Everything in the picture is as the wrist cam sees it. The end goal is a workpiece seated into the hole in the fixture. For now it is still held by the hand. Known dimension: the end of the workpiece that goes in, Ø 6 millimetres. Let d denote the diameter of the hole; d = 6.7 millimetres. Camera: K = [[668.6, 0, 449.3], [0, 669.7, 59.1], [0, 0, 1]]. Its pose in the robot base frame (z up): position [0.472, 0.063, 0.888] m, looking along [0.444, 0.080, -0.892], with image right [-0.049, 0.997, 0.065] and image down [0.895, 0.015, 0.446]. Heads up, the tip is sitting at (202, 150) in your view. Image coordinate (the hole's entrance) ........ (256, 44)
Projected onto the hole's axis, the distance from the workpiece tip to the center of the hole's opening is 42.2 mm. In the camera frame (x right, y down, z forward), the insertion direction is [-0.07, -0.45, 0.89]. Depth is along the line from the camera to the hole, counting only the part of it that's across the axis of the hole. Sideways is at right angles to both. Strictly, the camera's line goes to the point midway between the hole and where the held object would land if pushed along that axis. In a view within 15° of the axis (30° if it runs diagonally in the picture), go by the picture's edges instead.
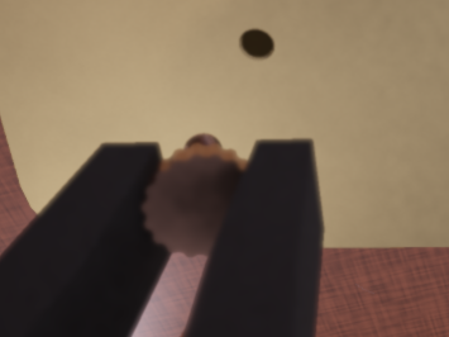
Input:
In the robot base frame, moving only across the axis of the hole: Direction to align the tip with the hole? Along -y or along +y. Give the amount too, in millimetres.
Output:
+y, 0.4 mm
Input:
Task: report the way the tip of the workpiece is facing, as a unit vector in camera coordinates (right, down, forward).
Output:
[-0.34, -0.21, 0.92]
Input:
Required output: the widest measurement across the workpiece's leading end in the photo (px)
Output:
39 px
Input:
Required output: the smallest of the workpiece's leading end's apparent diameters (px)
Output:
34 px
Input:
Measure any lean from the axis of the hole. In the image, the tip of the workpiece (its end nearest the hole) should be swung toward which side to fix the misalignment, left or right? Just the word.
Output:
right
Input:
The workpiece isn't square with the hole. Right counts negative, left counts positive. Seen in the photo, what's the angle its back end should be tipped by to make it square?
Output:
7.9°
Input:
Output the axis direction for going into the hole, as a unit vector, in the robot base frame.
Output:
[0.00, 0.00, -1.00]
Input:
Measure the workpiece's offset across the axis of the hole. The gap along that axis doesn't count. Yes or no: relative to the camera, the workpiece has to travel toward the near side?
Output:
No
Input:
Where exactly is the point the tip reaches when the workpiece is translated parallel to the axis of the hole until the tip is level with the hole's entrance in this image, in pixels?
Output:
(254, 39)
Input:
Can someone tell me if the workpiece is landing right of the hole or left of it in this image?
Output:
It's landing left of it.
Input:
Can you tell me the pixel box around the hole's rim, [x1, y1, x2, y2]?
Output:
[241, 30, 272, 58]
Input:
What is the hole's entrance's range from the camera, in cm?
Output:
15.1 cm
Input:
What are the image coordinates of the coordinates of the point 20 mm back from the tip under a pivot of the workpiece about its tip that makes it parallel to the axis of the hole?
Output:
(163, 235)
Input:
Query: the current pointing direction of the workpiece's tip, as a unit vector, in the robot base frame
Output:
[0.24, -0.27, -0.93]
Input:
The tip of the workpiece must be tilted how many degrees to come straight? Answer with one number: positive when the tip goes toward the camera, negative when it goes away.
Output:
+19.5°
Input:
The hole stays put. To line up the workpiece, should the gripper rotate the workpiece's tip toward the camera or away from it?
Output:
Rotate the tip 19.5° toward the camera.
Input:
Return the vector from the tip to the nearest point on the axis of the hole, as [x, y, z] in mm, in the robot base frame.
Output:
[1.3, 0.4, 0.0]
